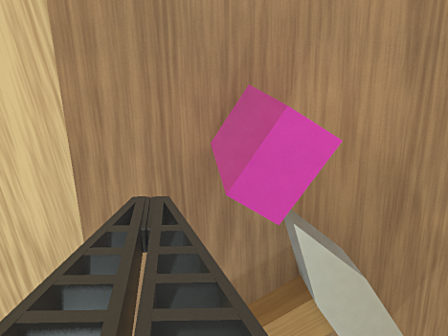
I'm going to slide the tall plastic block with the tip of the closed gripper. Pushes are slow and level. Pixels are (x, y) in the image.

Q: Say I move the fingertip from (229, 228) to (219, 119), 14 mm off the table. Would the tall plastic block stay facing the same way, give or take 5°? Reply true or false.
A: false

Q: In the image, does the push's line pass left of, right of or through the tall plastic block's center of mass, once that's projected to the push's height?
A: Left of it

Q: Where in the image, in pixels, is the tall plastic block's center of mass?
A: (261, 142)

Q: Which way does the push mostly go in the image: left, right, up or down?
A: up
